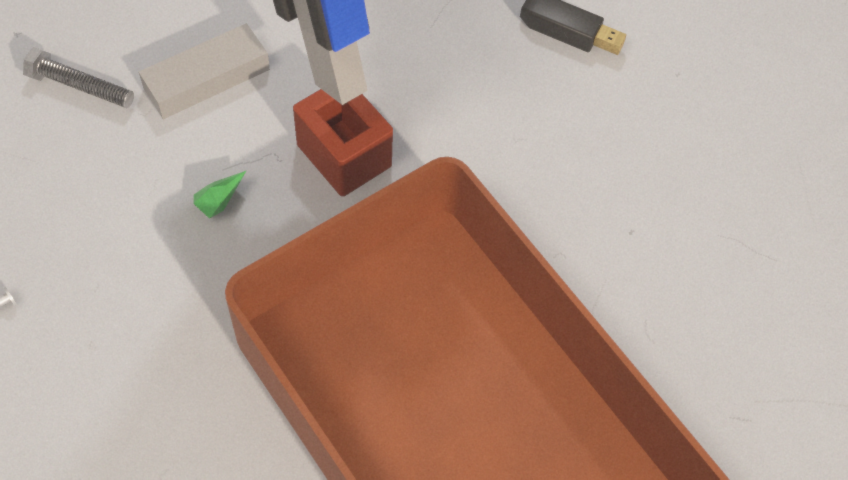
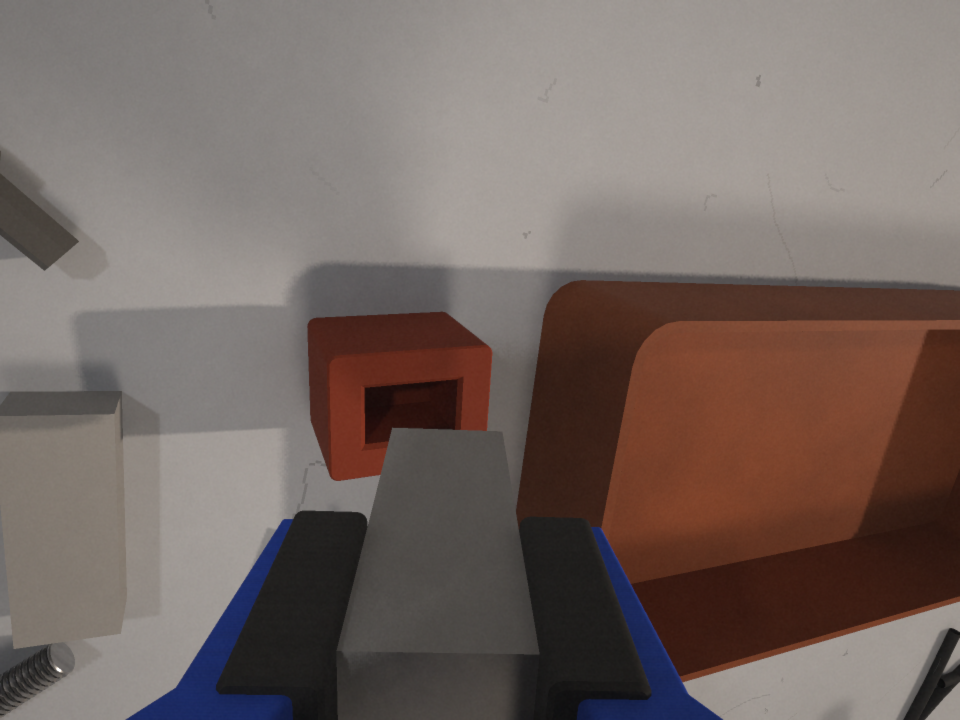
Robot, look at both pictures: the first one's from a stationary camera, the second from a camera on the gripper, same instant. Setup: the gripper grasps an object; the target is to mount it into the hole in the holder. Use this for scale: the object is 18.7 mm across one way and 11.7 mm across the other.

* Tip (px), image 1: (341, 87)
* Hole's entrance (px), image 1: (342, 117)
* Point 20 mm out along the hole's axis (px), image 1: (341, 87)
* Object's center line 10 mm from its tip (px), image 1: (335, 65)
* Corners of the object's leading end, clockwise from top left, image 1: (315, 84), (340, 70), (367, 90), (342, 104)
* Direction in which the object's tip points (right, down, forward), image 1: [0.15, 0.72, 0.68]
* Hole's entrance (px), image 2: (413, 413)
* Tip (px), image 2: (446, 460)
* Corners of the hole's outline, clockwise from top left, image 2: (365, 389), (459, 380), (456, 434), (365, 446)
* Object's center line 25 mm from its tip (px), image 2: (443, 545)
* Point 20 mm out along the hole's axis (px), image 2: (446, 459)
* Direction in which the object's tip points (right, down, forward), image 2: [-0.03, -0.30, 0.95]
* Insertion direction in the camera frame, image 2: [-0.38, -0.33, 0.87]
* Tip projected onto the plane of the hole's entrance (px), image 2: (413, 414)
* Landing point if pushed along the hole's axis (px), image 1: (342, 117)
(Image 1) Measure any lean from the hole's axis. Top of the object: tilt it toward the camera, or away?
Toward
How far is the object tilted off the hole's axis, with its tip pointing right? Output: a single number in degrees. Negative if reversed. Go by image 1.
10
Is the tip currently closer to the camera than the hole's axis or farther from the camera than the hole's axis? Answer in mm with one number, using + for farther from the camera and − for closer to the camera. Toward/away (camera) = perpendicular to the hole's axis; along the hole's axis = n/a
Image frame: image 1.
0
